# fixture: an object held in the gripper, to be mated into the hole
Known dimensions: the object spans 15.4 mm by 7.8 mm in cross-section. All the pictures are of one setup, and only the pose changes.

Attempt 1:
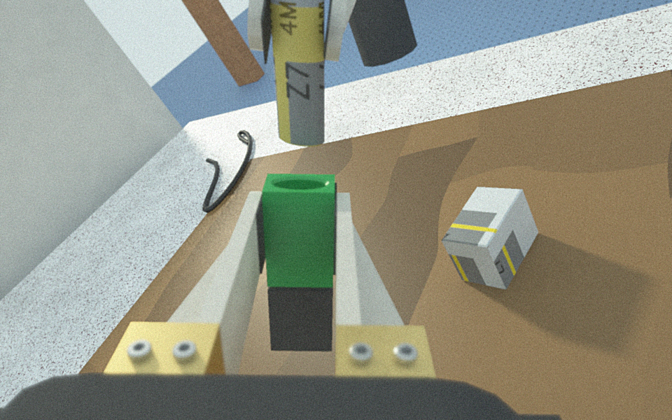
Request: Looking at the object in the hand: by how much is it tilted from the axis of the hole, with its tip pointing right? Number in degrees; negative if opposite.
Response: 1
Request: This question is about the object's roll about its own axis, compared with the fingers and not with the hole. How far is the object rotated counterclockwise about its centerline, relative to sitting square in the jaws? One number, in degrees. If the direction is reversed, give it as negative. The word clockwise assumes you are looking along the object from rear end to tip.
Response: -12
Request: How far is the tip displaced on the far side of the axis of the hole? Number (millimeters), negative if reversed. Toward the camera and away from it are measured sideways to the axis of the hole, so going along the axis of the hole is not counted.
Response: 13.4
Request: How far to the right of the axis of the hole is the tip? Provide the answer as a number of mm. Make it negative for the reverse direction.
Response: 0.8
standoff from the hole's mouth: 8.5 mm

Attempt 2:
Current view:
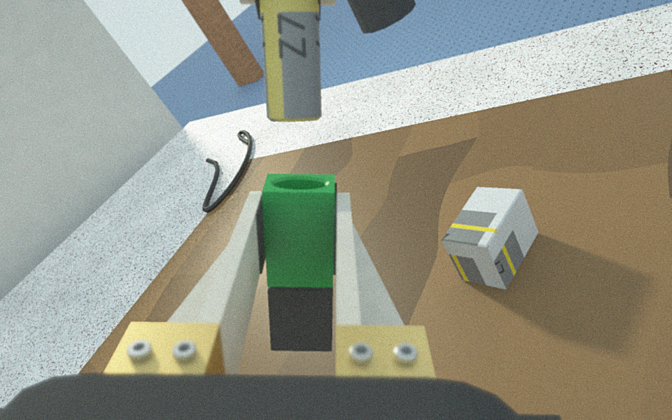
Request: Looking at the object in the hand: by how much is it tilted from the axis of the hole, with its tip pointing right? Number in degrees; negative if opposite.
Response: 1
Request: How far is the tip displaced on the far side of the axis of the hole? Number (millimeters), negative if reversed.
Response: -5.5
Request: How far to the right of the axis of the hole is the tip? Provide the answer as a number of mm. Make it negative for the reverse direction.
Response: -1.2
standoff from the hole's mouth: 21.3 mm

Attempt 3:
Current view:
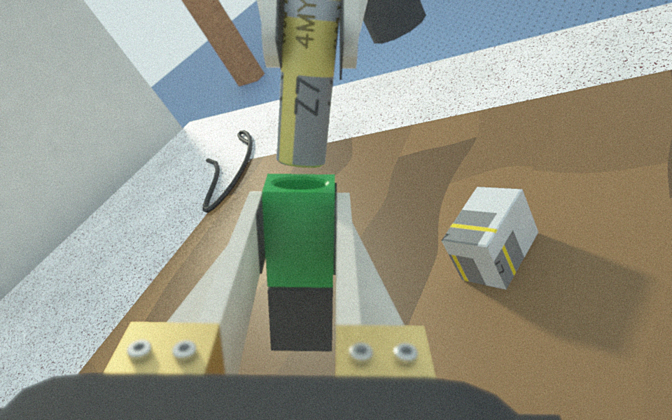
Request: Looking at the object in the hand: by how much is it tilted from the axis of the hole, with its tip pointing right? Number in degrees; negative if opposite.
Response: -5
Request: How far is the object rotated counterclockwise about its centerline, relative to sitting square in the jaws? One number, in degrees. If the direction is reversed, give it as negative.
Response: 1
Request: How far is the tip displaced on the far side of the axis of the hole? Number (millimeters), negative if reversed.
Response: 5.3
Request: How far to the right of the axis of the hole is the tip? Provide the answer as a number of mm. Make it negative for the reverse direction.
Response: 0.3
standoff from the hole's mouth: 4.0 mm

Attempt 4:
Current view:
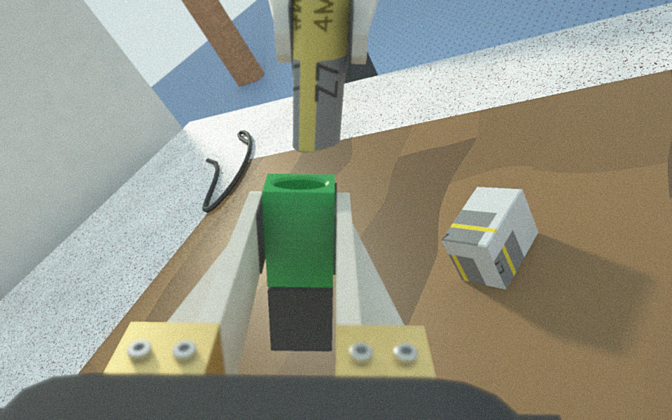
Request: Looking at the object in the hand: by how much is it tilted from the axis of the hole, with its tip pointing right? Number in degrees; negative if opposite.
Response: -2
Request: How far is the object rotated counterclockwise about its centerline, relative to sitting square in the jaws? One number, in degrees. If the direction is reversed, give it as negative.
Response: 27
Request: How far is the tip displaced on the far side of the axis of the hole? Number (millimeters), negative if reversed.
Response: 1.0
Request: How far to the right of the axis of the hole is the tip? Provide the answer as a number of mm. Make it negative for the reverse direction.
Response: 5.2
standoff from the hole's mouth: 11.4 mm

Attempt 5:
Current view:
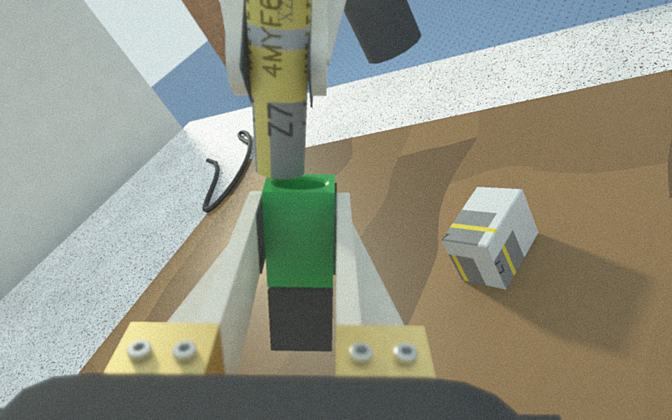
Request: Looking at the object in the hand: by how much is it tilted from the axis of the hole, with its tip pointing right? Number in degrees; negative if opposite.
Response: -2
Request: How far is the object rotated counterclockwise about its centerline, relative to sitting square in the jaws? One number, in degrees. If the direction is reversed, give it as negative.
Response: 0
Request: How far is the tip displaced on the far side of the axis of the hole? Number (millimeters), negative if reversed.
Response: 3.9
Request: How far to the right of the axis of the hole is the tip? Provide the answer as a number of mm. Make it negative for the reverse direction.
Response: -6.0
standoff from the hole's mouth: 1.7 mm

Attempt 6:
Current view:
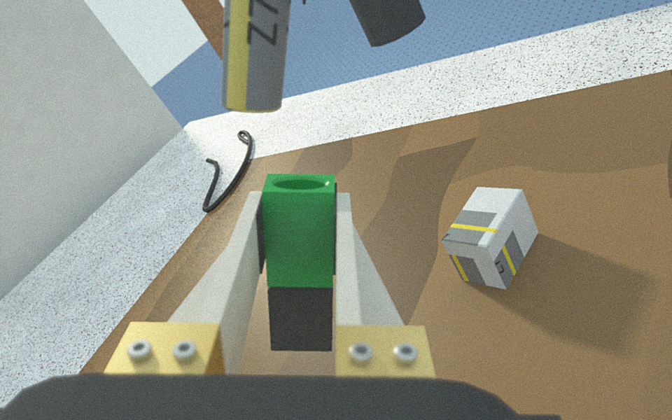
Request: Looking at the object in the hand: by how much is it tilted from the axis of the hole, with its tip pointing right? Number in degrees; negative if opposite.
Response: -7
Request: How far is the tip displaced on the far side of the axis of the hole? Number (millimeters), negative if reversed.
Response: -15.5
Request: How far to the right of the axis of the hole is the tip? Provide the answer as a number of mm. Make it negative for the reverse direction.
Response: -12.5
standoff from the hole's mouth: 27.4 mm

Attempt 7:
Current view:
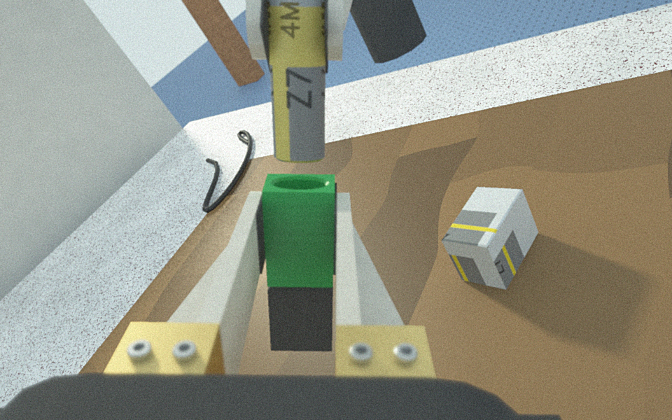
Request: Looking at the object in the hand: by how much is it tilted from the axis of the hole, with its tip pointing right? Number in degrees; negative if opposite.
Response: 0
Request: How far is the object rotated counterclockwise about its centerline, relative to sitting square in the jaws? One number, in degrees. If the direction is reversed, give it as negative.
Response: 0
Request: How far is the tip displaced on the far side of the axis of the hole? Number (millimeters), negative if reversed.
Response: 0.0
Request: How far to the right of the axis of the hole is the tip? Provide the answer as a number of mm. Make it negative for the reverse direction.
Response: 0.0
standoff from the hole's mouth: 7.6 mm

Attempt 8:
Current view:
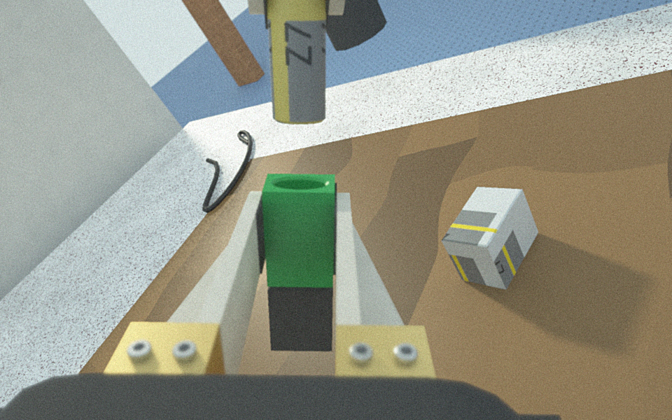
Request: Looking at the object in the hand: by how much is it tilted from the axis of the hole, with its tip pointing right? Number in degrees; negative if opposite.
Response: 0
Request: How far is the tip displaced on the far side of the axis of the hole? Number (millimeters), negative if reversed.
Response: 0.0
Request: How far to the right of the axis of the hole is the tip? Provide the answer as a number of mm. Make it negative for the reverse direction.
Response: 0.1
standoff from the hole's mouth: 19.3 mm
